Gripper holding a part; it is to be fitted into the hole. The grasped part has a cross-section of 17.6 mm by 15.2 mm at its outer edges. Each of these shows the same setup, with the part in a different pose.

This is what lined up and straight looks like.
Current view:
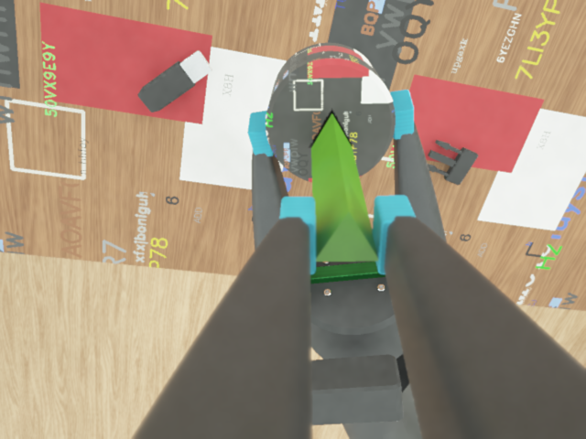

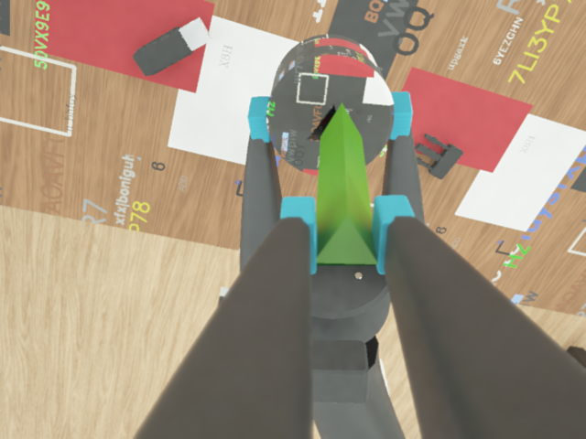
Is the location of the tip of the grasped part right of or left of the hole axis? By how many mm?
Right, 4.8 mm
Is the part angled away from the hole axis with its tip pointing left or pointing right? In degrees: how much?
Right, 2°
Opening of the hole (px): [330, 129]
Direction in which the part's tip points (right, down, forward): [0.07, -0.53, 0.84]

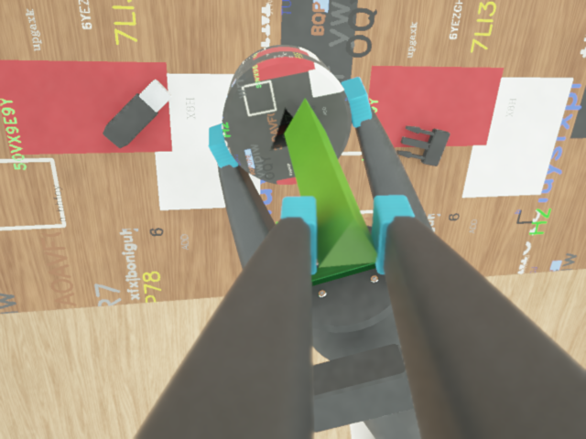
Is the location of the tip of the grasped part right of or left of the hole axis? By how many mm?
Right, 7.4 mm
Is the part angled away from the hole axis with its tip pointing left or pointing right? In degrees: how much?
Left, 1°
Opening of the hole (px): [290, 133]
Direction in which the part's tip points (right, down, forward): [-0.12, -0.56, 0.82]

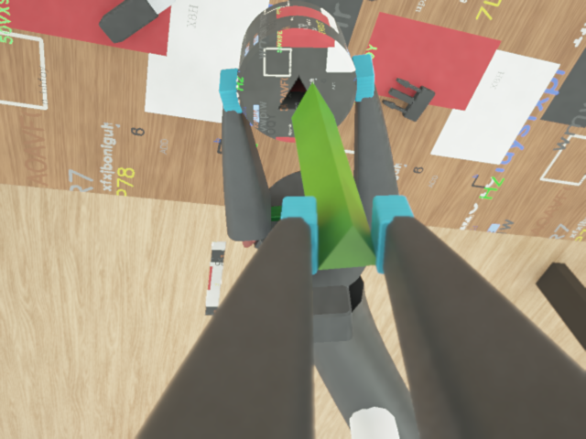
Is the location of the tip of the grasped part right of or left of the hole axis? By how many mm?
Right, 5.9 mm
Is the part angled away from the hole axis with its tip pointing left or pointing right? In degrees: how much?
Left, 3°
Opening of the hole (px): [298, 99]
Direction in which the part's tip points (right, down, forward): [-0.08, -0.64, 0.77]

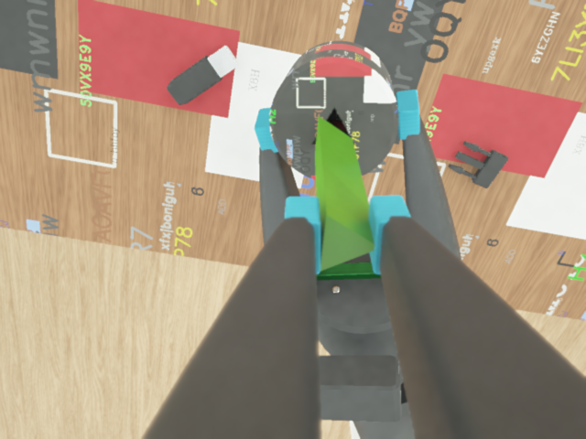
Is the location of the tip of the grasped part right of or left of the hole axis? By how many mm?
Left, 2.0 mm
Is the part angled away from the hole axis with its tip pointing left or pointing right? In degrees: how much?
Left, 6°
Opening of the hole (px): [333, 133]
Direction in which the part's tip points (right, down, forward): [0.02, -0.48, 0.88]

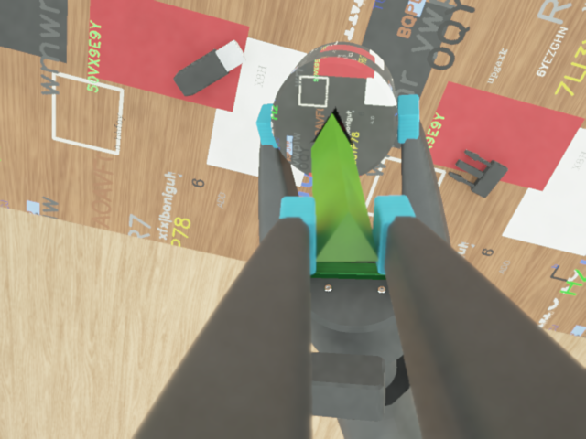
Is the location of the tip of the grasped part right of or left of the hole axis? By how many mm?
Left, 0.3 mm
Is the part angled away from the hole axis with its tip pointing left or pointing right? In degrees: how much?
Left, 7°
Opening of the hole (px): [333, 132]
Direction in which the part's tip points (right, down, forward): [0.02, -0.48, 0.88]
